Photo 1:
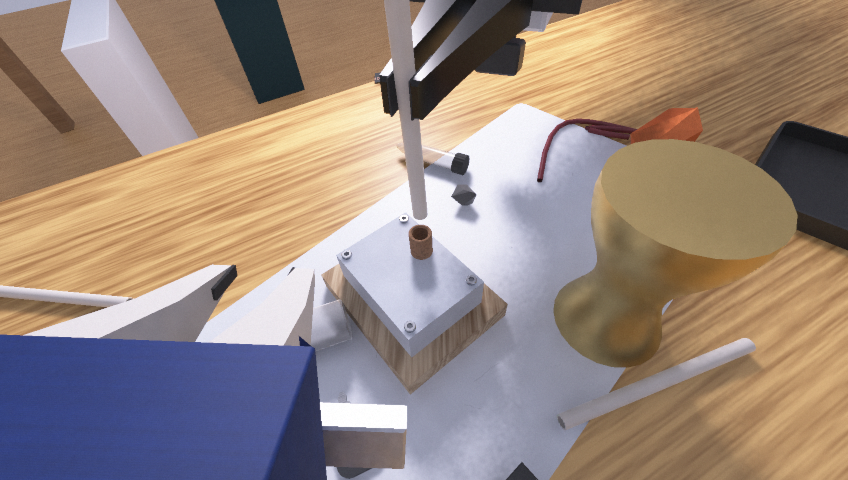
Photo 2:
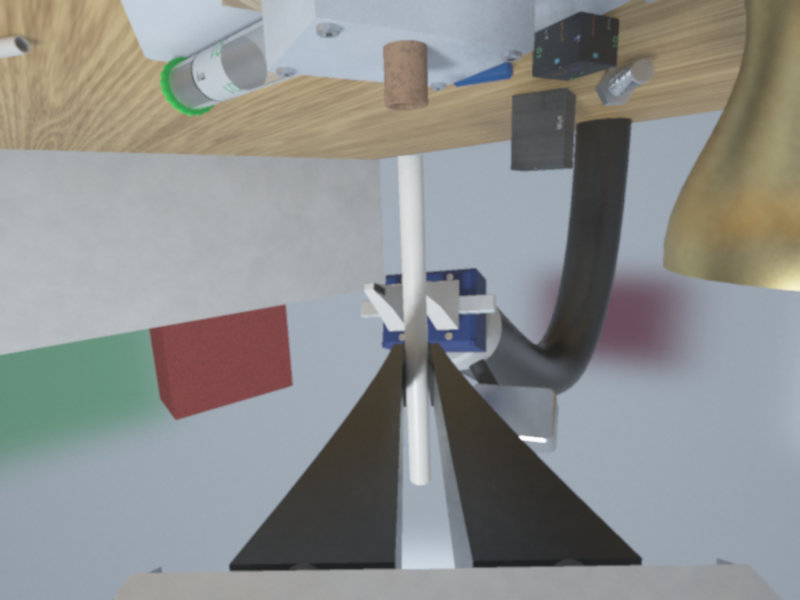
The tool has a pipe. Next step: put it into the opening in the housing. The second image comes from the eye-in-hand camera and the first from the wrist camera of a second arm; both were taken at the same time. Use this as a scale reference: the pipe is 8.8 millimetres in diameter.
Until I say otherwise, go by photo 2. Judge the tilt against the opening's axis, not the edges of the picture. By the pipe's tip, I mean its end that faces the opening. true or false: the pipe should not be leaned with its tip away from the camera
false
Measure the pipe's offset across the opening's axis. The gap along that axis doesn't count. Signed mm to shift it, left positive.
1 mm
